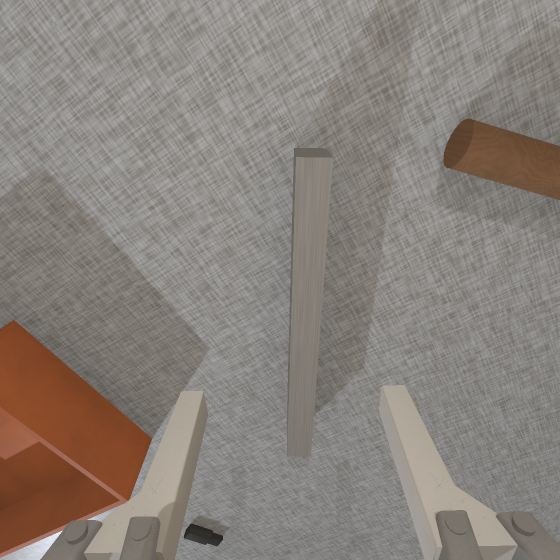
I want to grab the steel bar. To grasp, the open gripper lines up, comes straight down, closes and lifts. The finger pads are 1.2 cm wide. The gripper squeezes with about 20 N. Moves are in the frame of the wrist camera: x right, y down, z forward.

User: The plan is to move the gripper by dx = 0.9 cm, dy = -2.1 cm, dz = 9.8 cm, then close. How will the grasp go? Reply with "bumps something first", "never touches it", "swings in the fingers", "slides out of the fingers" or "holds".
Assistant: holds

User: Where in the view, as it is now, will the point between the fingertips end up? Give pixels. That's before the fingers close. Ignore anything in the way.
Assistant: [301, 315]

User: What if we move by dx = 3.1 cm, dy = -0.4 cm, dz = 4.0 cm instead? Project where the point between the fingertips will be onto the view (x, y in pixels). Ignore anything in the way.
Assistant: [357, 362]

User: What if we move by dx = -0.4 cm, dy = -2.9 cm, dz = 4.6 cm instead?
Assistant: [281, 307]

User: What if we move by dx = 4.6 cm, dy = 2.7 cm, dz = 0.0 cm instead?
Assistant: [423, 478]
